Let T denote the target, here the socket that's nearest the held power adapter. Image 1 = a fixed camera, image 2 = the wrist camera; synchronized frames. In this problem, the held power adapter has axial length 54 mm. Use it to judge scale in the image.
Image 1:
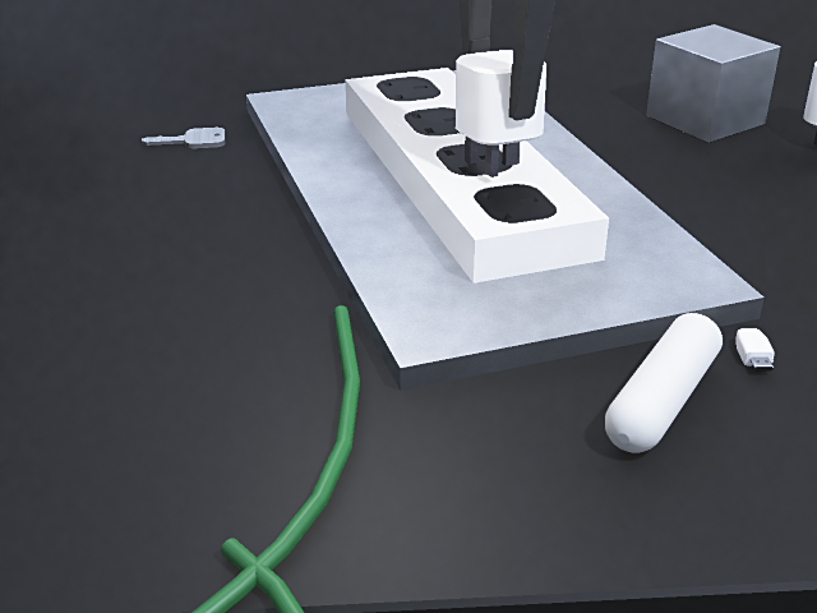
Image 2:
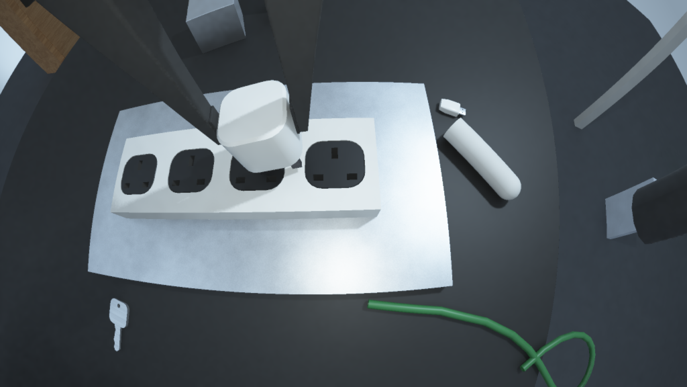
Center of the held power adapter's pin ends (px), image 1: (497, 166)
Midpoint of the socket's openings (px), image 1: (473, 158)
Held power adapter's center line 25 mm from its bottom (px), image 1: (499, 118)
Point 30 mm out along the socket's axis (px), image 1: (476, 103)
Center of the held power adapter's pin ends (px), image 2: (280, 155)
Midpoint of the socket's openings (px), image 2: (256, 166)
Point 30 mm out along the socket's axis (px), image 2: (242, 146)
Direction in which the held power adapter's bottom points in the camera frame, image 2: [0.10, 0.31, 0.94]
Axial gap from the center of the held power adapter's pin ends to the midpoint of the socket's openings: 2.2 mm
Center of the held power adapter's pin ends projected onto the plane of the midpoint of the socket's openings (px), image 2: (281, 157)
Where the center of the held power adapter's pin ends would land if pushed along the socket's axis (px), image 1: (497, 170)

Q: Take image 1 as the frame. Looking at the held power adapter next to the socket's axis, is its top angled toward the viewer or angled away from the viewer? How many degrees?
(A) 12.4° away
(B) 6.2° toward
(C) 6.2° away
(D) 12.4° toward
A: C

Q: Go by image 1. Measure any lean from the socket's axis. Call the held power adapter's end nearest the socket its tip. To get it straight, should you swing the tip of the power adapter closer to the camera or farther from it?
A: farther

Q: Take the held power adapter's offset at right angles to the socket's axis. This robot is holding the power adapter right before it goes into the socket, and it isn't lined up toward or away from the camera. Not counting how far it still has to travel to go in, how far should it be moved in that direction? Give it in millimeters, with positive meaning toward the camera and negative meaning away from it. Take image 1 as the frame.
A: -13.3 mm

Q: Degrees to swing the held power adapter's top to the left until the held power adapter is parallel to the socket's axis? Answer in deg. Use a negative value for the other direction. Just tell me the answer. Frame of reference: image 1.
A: -1.1

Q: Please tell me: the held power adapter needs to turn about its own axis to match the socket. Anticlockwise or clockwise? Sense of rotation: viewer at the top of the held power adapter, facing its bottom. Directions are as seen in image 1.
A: Clockwise

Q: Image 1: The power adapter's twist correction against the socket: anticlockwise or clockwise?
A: The twist correction is clockwise.

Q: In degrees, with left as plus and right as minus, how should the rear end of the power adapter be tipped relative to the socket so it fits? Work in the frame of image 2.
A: -6.2°

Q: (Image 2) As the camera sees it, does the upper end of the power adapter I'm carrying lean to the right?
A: No
